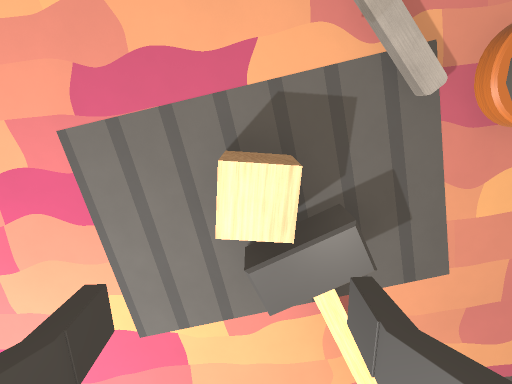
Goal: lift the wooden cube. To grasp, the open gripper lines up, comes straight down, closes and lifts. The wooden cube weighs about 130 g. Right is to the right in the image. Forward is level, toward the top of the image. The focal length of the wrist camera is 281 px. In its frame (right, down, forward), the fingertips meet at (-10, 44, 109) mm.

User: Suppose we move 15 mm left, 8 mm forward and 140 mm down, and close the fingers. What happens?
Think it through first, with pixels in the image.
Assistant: Open fingertips: (170, 193) and (277, 190)
Their height above the table: 23 mm
Way in: a finger hits the wooden cube at (282, 189).
Answer: A finger hits the wooden cube on the way in.

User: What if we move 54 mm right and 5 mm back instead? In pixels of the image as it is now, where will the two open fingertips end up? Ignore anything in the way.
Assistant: (252, 317) and (483, 310)

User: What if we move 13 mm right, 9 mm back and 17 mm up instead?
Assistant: (128, 364) and (400, 356)

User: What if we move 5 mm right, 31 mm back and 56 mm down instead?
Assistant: (171, 291) and (322, 287)

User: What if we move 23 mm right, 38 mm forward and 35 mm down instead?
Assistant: (184, 190) and (378, 185)

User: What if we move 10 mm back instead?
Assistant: (114, 329) and (346, 322)

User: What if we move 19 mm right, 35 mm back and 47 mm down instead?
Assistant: (190, 305) and (347, 301)

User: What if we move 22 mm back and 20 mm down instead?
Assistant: (138, 319) and (331, 313)
